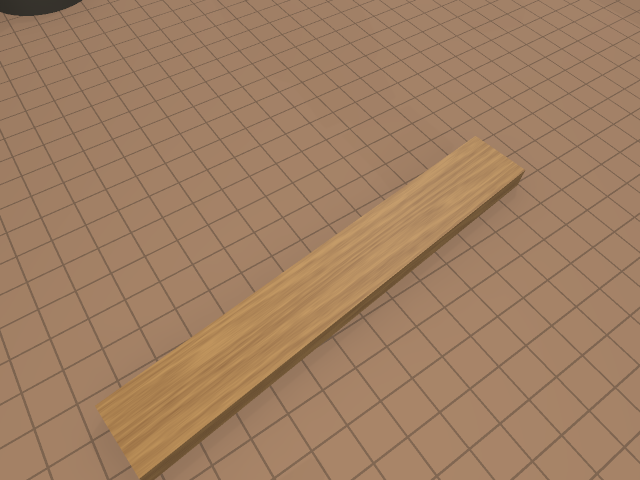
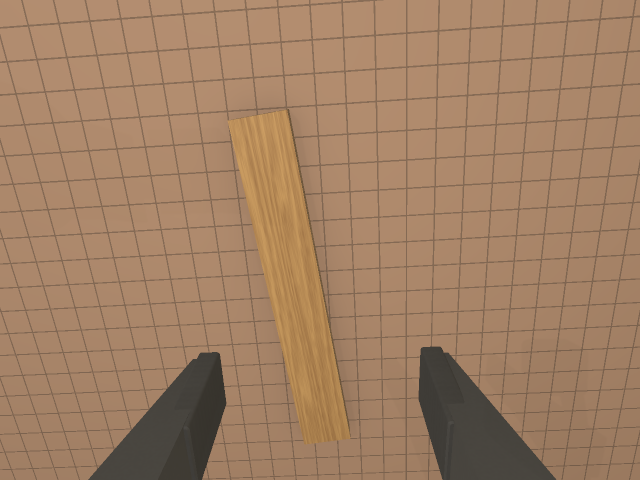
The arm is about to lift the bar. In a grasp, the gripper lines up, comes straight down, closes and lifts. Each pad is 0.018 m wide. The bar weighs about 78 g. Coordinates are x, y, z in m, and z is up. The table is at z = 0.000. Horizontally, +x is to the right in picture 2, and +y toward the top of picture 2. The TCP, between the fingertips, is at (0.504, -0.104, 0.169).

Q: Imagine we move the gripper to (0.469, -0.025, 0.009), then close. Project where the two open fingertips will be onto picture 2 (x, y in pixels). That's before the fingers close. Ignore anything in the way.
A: (216, 109) and (319, 105)

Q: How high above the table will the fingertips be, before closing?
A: 0.009 m

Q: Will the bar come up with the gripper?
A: Yes

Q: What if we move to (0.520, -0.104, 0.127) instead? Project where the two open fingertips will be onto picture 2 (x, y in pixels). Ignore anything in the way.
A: (282, 315) and (435, 311)

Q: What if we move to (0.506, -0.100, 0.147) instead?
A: (241, 334) and (413, 330)

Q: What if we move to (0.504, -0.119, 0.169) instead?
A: (226, 416) and (415, 412)
